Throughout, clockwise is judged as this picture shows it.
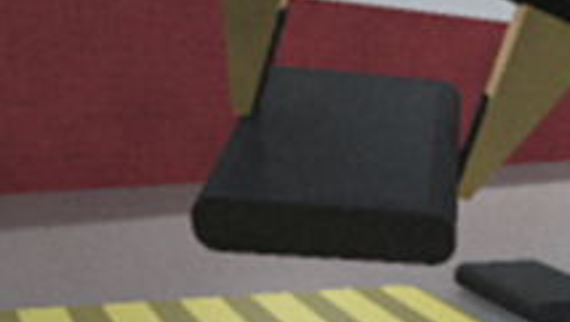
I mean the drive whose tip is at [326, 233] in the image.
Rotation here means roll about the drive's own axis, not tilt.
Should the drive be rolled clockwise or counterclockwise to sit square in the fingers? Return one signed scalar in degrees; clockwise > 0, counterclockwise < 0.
18

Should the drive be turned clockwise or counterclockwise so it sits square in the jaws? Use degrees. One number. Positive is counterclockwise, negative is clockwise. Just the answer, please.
-18
